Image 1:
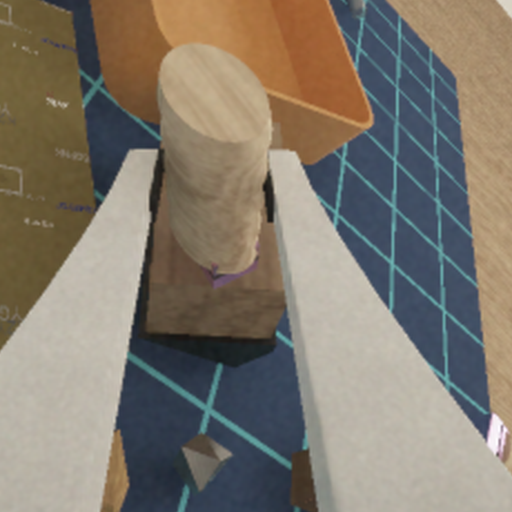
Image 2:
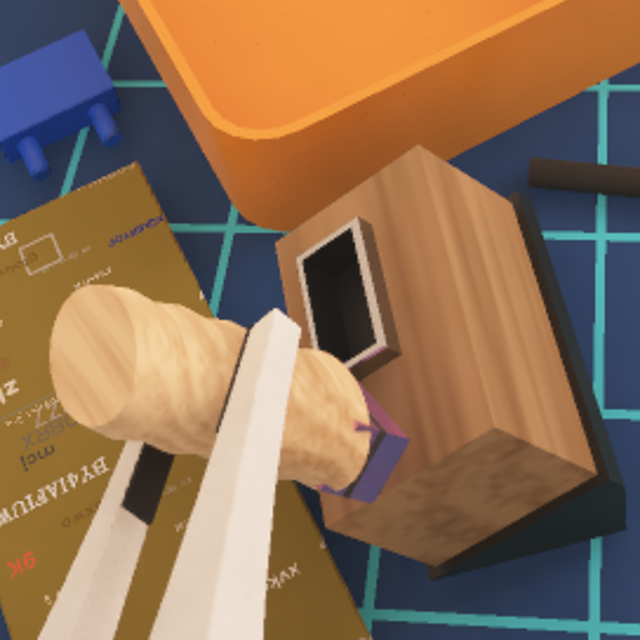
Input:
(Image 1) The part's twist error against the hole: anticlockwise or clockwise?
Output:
The twist error is anticlockwise.
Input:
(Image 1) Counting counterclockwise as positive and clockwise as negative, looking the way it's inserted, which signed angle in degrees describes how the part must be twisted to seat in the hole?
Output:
-28.3°
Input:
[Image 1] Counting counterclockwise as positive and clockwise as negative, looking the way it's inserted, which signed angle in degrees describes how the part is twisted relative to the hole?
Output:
28.3°
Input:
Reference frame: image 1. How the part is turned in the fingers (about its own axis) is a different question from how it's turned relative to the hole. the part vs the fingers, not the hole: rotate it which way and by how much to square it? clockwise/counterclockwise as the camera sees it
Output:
clockwise, 28.3°
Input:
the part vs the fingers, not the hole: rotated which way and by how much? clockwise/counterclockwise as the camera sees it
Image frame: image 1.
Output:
counterclockwise, 28.3°
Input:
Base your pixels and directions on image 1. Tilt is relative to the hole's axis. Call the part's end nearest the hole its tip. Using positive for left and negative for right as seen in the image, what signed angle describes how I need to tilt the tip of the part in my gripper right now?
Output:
6.9°
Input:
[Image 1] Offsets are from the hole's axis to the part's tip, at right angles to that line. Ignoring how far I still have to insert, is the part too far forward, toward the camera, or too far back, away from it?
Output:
It's too far forward.
